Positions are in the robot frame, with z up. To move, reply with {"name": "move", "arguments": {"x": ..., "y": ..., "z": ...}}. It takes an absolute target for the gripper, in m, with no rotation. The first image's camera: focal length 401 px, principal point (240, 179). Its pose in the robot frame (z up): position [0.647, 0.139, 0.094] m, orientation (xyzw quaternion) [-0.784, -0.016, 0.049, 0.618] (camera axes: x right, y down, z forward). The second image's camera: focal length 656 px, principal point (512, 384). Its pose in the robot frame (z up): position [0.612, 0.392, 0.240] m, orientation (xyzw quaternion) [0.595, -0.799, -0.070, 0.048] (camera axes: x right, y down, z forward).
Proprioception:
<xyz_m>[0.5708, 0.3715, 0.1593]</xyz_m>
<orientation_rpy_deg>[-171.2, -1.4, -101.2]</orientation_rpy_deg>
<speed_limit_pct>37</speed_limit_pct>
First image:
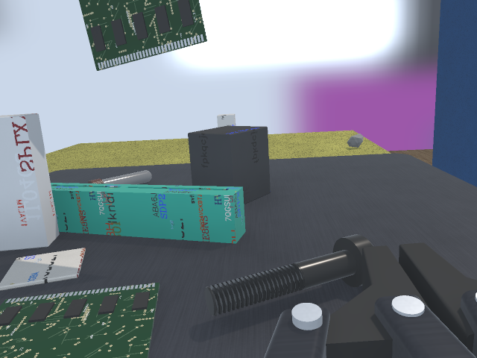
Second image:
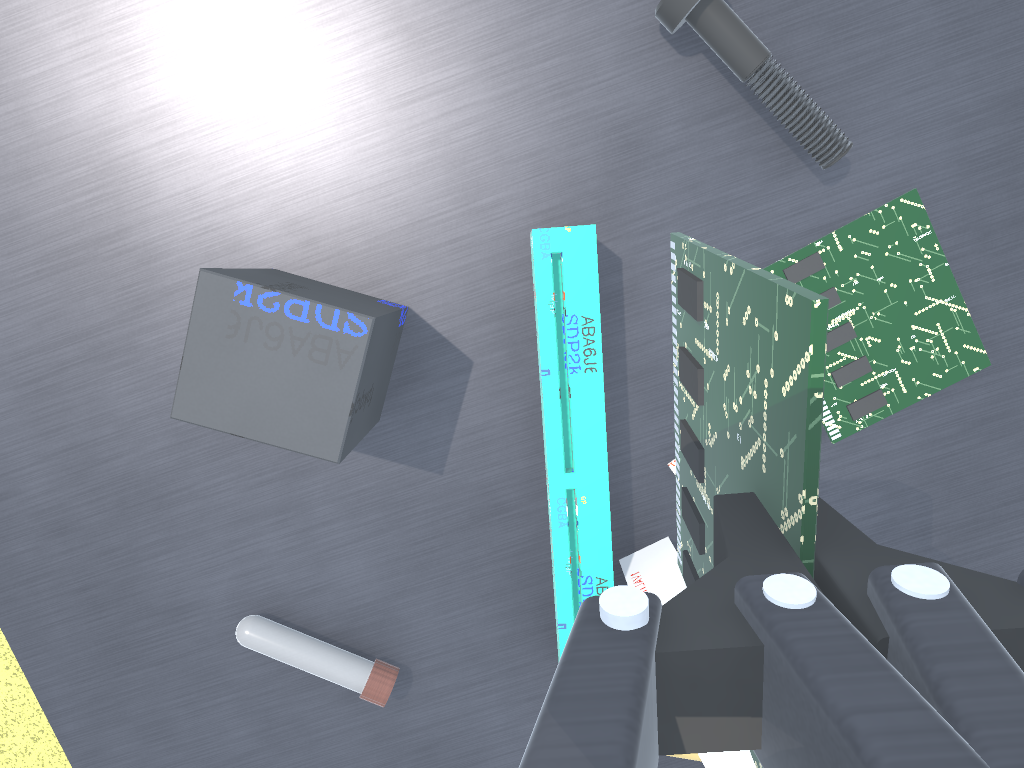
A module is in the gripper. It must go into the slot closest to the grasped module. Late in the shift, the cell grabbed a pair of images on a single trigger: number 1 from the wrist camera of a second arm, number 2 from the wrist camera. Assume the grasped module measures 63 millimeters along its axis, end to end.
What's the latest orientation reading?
[-171.2, -1.4, -101.2]

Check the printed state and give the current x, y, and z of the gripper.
[0.5708, 0.3715, 0.1593]

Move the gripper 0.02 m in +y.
{"name": "move", "arguments": {"x": 0.5708, "y": 0.3915, "z": 0.1593}}
